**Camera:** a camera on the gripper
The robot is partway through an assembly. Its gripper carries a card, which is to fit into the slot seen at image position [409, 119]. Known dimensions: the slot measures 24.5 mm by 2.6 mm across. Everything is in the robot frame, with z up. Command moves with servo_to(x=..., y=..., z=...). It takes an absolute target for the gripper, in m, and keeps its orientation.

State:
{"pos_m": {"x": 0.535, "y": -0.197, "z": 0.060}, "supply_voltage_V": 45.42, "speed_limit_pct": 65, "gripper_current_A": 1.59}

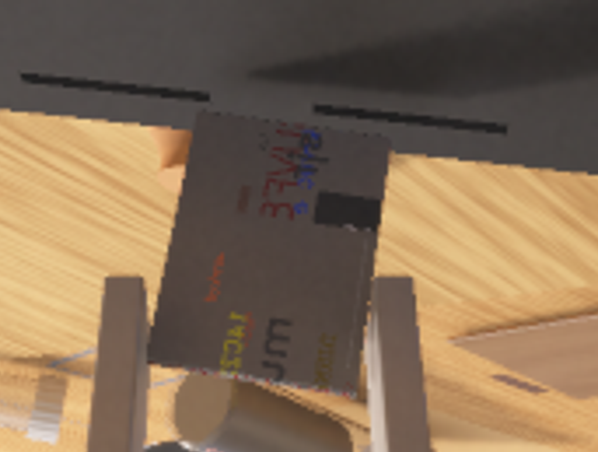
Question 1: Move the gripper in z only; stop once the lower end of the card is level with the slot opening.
servo_to(x=0.535, y=-0.197, z=0.056)

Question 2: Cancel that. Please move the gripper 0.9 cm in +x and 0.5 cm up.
servo_to(x=0.544, y=-0.197, z=0.065)

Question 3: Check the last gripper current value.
1.59 A
